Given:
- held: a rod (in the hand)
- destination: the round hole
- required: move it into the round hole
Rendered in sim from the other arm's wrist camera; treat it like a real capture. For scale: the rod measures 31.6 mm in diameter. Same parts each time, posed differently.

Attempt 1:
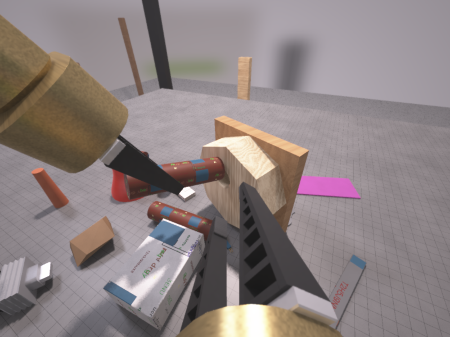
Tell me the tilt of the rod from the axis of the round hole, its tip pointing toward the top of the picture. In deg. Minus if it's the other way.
-15
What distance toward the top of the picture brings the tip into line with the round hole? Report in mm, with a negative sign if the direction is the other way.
-13
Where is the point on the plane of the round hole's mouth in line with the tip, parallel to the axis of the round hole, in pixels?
(220, 166)

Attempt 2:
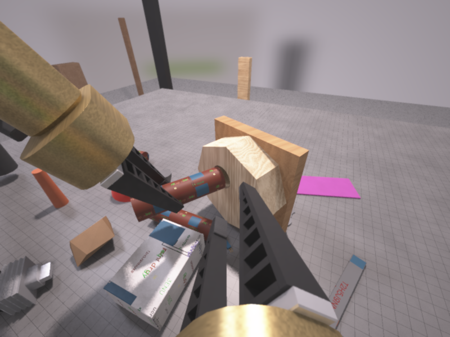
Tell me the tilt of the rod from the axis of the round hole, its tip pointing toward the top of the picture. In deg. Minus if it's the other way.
-8
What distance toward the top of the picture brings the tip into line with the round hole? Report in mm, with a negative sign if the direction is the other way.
-1
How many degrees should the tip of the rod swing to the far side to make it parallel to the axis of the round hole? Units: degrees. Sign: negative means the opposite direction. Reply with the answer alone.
9
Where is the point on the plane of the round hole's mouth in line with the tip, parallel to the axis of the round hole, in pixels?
(222, 176)

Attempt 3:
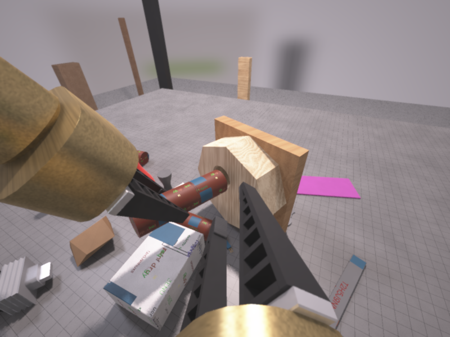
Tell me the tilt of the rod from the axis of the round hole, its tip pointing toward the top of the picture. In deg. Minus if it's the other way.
-3
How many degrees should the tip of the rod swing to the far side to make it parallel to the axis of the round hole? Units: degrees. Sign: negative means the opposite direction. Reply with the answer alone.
-3
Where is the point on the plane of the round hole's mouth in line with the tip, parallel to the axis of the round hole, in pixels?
(226, 176)
